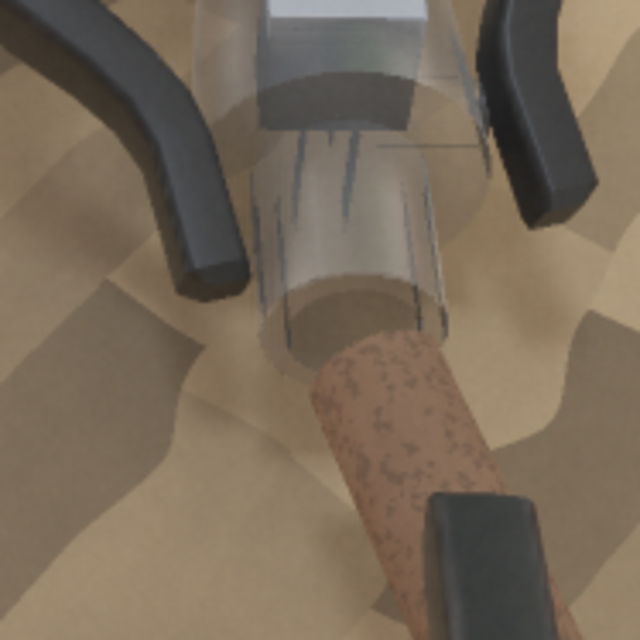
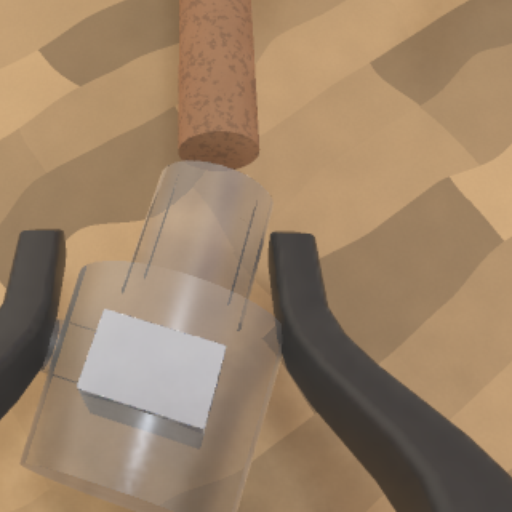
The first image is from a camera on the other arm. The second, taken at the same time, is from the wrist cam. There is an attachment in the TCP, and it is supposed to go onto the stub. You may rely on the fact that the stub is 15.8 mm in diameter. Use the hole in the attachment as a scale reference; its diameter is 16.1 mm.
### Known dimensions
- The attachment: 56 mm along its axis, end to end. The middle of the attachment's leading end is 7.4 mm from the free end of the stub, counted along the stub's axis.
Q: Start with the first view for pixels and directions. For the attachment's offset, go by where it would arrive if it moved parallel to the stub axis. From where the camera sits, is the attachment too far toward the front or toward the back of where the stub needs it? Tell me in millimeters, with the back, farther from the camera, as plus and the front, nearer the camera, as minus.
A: +1.9 mm
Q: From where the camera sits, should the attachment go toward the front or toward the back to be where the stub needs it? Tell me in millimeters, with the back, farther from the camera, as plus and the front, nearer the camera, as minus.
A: -1.9 mm
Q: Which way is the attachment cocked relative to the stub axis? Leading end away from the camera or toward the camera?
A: Toward
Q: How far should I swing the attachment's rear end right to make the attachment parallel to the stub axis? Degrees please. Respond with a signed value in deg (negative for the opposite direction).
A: -15
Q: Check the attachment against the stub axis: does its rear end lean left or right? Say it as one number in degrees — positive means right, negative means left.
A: 15
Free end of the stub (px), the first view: [375, 375]
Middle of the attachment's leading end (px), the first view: [354, 334]
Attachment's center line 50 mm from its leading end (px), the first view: [324, 42]
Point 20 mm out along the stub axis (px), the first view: [315, 244]
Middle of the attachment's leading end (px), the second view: [216, 190]
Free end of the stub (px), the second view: [218, 152]
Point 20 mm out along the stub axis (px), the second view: [221, 248]
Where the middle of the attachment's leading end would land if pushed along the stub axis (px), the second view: [216, 156]
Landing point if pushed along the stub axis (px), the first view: [376, 384]
